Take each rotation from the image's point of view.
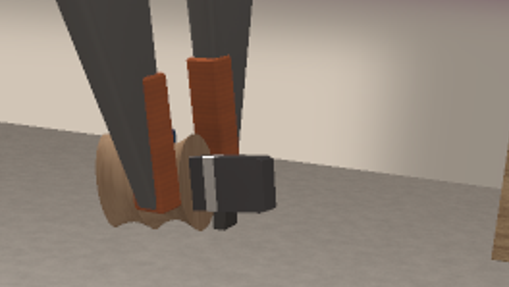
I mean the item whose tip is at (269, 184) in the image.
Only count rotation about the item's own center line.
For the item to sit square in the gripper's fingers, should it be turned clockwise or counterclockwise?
Counterclockwise
